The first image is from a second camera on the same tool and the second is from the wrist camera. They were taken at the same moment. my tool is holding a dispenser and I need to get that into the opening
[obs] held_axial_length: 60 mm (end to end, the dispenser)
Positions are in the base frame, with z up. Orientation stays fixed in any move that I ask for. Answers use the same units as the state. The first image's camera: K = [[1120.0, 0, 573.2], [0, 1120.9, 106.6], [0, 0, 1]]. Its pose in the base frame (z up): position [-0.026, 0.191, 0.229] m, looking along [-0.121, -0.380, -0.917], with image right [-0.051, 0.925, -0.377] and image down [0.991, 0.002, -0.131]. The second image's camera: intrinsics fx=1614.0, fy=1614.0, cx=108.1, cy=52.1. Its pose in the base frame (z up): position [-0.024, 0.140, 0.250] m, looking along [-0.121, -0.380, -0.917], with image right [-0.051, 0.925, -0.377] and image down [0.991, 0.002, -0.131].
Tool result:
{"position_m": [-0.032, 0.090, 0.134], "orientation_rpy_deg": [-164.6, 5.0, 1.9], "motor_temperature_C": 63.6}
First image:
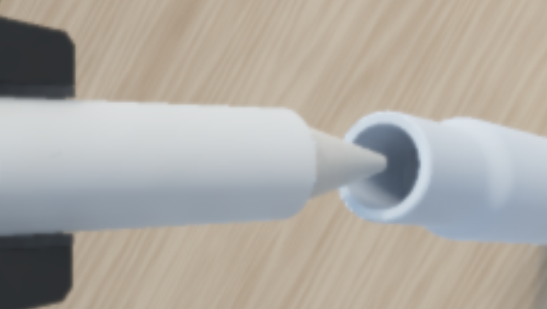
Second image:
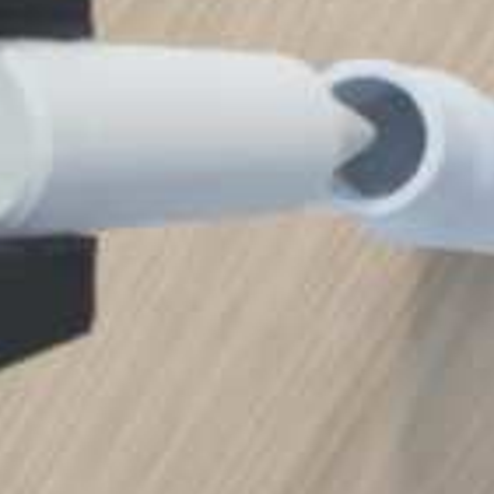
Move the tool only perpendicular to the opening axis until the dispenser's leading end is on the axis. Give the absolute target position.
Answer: [-0.032, 0.090, 0.134]
